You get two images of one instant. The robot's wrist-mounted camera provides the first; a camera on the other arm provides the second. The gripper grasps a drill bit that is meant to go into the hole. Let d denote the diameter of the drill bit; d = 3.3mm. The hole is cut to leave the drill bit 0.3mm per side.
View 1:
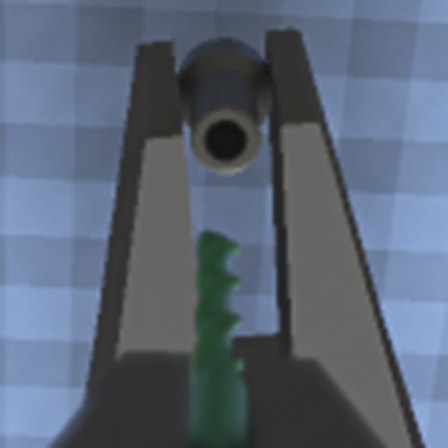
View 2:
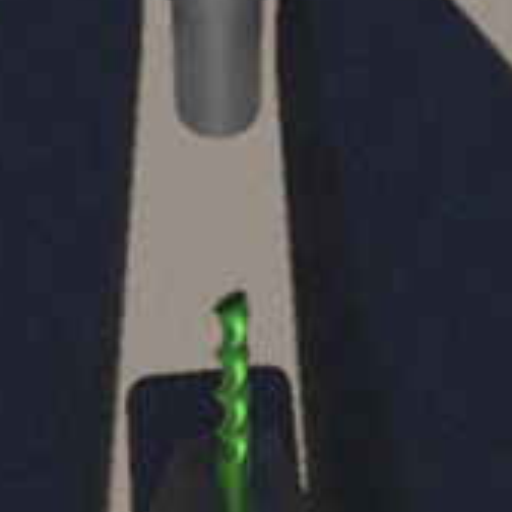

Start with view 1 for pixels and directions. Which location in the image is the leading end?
(218, 243)
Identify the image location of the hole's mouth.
(225, 140)
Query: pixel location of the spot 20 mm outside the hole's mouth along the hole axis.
(227, 205)
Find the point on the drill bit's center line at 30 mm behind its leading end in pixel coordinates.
(217, 388)
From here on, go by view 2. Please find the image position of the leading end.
(230, 301)
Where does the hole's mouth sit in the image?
(218, 105)
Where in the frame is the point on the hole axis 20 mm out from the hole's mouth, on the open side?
(220, 248)
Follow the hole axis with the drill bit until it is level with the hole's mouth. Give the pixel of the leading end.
(229, 111)
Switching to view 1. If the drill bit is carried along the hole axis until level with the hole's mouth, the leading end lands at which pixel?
(217, 147)
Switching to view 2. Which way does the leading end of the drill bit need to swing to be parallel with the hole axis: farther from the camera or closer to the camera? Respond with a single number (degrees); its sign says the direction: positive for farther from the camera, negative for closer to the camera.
+1
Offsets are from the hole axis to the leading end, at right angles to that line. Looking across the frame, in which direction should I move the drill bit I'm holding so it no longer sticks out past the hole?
To the left.
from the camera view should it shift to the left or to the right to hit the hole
to the left
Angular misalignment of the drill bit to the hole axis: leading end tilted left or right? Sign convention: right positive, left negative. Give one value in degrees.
0
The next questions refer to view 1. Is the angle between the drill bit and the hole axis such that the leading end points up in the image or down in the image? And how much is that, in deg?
down, 1°
